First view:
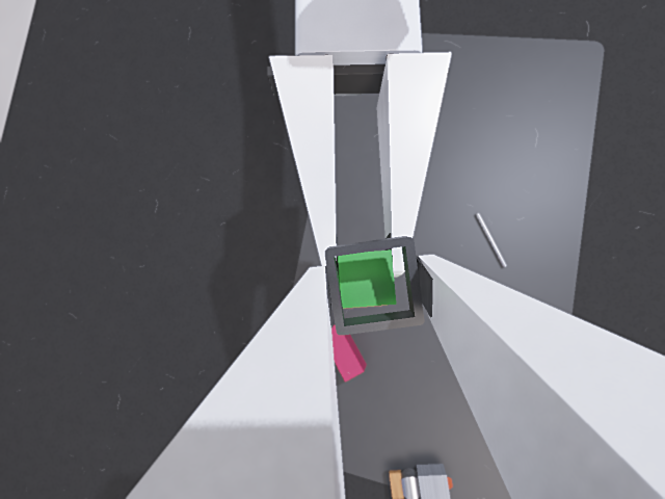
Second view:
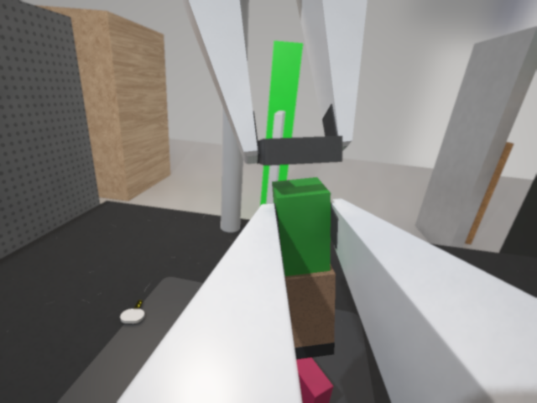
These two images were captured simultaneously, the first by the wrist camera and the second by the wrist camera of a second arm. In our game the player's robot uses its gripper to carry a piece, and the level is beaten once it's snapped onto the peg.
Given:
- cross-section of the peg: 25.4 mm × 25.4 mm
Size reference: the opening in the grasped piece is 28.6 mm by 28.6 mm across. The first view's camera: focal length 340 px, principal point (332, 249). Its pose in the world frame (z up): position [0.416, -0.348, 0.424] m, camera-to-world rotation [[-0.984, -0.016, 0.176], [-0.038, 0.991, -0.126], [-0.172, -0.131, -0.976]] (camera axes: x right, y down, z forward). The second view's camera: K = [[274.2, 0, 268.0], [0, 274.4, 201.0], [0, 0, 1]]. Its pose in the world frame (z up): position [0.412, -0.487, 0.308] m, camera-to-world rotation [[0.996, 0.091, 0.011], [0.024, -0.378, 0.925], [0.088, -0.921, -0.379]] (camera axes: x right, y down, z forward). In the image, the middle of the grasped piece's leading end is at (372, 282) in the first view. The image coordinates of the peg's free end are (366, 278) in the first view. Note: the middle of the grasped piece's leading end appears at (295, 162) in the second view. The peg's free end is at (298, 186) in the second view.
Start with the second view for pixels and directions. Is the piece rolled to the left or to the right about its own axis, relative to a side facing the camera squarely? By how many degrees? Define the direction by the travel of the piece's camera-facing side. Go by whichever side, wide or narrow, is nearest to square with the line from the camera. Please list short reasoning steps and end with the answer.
Across its leading end, its midline runs from (259, 164) to (329, 160)
Square to the camera, that would run from (259, 163) to (331, 161)
So it's rolled about 14° to the right
Answer: 14 degrees right
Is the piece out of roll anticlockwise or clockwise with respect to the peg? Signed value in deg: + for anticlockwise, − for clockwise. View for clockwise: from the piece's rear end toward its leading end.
4
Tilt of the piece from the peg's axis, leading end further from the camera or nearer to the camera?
Nearer
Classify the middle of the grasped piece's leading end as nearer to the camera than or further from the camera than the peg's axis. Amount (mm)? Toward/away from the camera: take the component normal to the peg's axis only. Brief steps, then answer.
Leading end at (295, 162), peg at (298, 186)
Gap along the axis ≈ 12.2 mm
Pushed straight on, it lands at (296, 185)
Its miss has a component of 1.2 px further from the camera
Scale that way ≈ 0.65 px/mm
Offset = 1.2 / 0.65 = 1.8 mm
Answer: 1.8 mm further
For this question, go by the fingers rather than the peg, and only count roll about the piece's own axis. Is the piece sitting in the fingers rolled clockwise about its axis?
No
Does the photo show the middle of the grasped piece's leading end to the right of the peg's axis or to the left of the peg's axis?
Left
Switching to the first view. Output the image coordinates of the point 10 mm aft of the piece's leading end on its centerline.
(374, 286)
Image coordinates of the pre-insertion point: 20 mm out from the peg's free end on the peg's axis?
(371, 276)
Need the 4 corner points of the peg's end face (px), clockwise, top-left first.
(337, 253), (391, 250), (396, 304), (341, 308)
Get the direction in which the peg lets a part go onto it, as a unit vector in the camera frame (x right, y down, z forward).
[0.01, 0.13, 0.99]
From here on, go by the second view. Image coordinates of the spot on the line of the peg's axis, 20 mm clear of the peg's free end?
(297, 147)
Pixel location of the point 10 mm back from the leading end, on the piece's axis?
(294, 142)
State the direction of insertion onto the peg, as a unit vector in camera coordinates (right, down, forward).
[0.08, 0.92, 0.38]
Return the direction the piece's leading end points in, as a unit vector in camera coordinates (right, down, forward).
[0.04, 0.98, 0.18]
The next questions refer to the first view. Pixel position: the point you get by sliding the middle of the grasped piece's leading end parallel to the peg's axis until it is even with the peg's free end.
(369, 282)
